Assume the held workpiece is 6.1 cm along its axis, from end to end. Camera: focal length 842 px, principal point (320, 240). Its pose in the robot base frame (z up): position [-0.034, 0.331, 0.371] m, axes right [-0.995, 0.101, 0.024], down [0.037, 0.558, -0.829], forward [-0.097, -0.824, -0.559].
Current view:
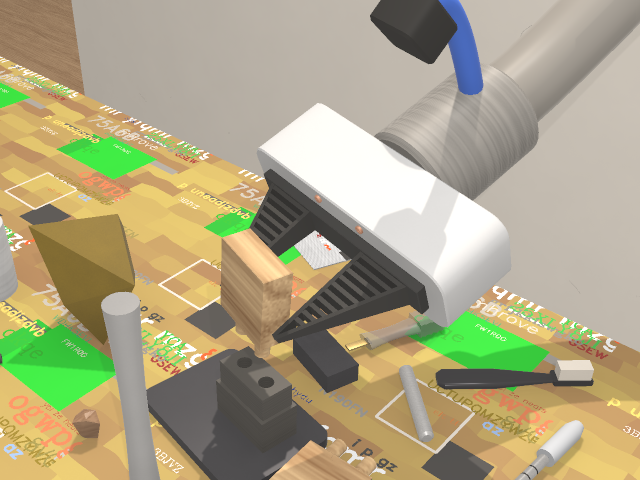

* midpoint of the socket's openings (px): (255, 372)
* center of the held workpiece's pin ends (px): (252, 341)
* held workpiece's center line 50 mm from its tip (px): (255, 271)
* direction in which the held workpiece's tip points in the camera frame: [-0.08, 0.79, 0.60]
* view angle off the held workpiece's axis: 46 degrees
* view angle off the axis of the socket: 47 degrees
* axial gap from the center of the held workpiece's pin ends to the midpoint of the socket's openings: 19.9 mm
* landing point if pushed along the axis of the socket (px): (253, 368)
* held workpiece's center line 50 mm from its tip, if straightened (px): (250, 268)
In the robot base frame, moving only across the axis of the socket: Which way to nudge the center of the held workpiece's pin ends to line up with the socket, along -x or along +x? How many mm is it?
-x, 1.0 mm
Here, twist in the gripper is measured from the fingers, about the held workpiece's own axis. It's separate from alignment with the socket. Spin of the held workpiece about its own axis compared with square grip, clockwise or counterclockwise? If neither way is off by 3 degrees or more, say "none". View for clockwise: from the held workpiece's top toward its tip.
clockwise
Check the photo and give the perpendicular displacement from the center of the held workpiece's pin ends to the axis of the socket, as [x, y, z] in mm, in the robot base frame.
[-1.0, 2.9, 0.0]
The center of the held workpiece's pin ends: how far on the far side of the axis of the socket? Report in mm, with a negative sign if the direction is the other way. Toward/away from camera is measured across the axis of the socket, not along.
2.9
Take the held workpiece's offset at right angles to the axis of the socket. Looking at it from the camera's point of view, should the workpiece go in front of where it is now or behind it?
front
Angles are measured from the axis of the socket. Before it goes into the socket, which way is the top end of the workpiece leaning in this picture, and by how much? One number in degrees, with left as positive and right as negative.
-3°
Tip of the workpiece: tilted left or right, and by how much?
Left by 3°
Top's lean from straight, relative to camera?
4° toward the camera.
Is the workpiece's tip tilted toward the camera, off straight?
No.
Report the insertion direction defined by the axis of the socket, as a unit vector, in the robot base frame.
[0.00, 0.00, -1.00]
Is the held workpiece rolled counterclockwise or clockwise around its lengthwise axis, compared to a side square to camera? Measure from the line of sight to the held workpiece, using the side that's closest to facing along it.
counterclockwise
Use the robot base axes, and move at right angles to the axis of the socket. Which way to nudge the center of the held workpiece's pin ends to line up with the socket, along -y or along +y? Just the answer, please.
+y
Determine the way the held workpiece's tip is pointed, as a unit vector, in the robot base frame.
[0.05, -0.06, -1.00]
